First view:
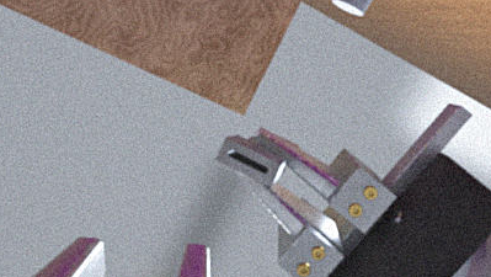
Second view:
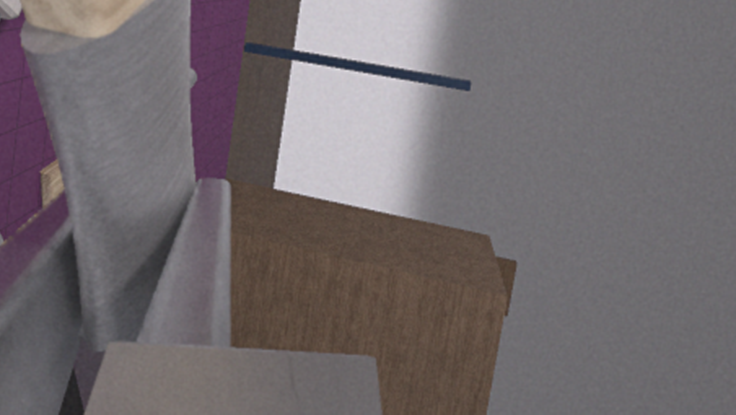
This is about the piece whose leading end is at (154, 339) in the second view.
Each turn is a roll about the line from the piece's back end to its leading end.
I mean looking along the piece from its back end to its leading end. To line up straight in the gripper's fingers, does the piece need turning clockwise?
no
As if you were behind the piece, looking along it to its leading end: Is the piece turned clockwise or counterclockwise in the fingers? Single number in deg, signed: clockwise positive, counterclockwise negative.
14
